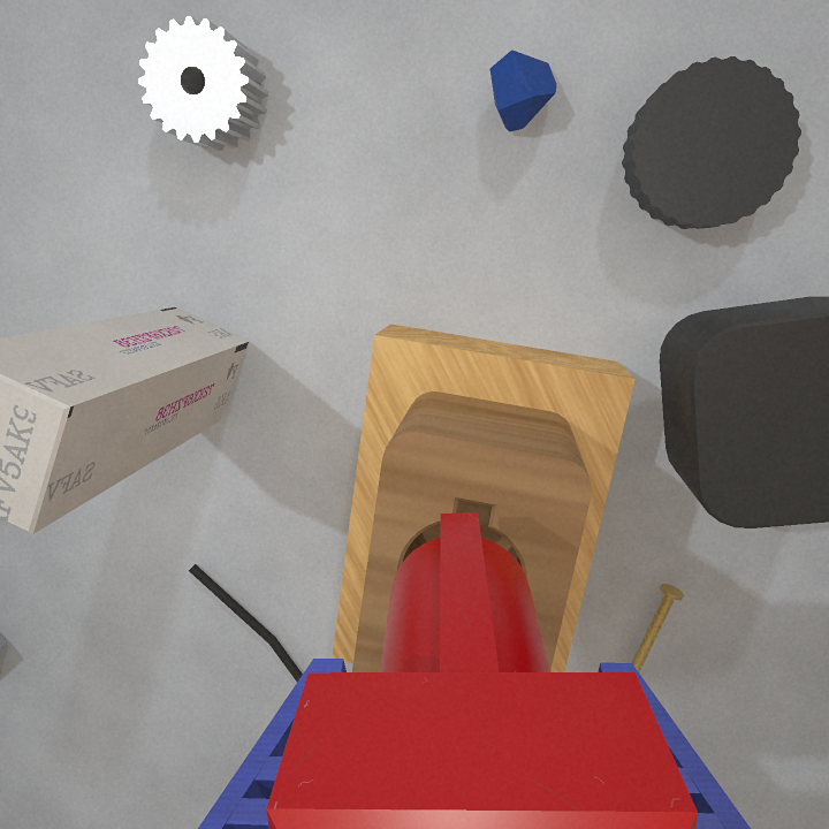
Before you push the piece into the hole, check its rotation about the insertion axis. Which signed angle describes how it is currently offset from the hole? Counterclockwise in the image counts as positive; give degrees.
+10°
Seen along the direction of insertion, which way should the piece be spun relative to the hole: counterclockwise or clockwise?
It should be spun clockwise.
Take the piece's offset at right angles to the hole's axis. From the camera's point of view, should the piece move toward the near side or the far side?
Toward the far side.
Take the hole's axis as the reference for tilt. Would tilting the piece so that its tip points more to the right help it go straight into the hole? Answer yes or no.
yes
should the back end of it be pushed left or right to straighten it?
left
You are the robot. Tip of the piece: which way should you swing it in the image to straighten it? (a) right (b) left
a
